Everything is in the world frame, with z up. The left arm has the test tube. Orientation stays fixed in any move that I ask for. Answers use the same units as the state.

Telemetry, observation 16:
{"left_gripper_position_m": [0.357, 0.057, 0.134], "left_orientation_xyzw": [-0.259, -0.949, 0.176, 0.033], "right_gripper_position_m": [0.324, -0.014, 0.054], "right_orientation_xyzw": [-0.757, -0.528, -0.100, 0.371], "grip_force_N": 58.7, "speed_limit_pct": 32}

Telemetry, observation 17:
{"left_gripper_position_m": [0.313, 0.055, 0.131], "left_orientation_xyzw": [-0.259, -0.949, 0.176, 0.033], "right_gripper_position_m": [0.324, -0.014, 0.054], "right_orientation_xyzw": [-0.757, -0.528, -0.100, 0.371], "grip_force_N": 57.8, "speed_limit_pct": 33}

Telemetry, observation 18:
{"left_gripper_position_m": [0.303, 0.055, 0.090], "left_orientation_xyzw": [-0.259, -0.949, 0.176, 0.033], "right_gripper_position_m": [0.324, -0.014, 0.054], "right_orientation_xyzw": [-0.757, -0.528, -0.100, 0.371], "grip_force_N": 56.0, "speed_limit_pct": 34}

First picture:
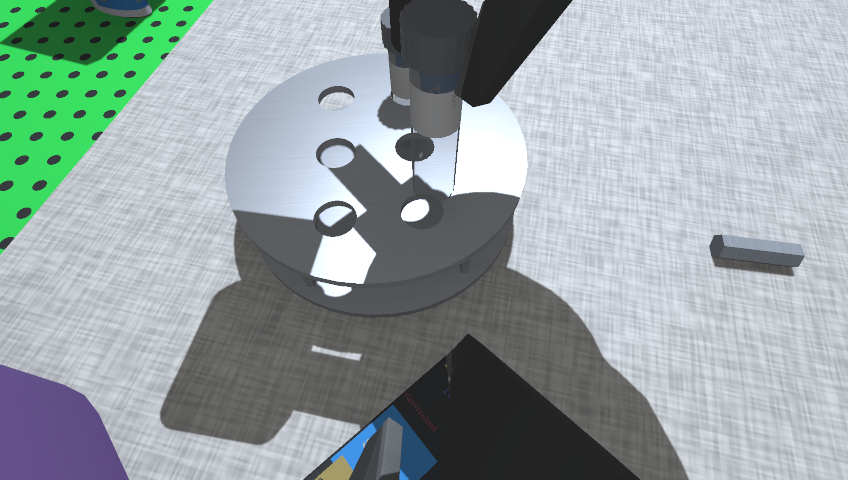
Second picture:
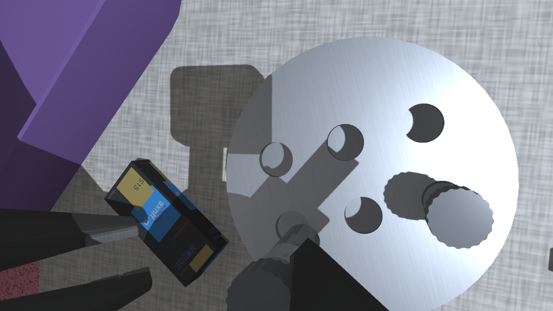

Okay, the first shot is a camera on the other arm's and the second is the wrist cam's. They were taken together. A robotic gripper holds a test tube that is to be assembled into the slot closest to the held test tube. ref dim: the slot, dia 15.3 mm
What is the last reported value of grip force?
56.0 N
